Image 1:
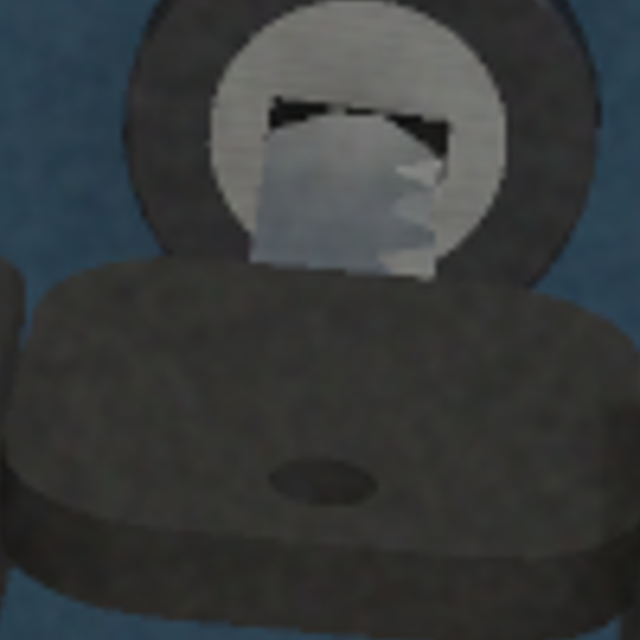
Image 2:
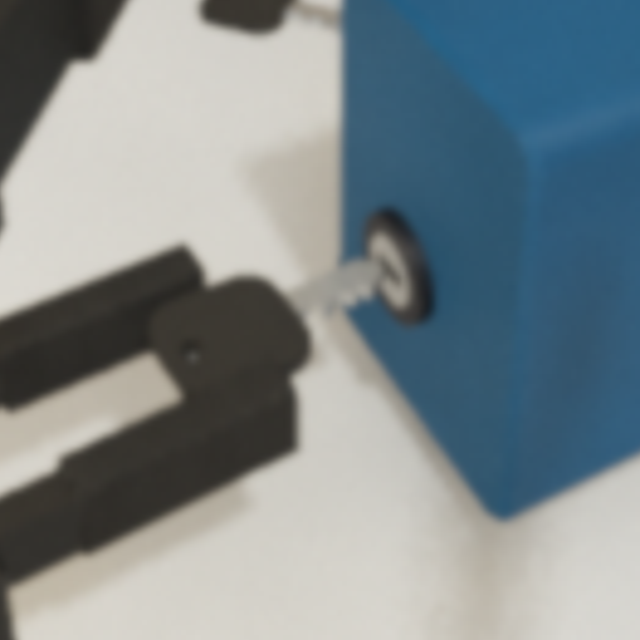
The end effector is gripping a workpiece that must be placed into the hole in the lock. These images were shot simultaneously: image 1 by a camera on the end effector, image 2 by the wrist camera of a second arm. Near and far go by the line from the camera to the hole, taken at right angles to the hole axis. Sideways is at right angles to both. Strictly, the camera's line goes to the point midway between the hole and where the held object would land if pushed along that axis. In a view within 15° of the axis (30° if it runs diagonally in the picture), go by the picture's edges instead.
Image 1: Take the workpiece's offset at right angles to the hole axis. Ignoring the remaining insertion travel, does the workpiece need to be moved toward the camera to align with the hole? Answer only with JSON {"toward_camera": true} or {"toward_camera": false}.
{"toward_camera": false}

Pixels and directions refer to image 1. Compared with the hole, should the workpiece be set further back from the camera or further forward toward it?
Further back

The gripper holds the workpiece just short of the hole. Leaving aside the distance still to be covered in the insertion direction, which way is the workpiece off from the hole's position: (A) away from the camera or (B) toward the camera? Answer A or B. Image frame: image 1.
B

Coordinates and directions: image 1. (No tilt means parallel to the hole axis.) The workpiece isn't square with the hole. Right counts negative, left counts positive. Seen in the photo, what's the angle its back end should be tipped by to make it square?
3°

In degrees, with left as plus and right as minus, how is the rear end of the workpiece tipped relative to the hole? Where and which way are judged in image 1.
-3°
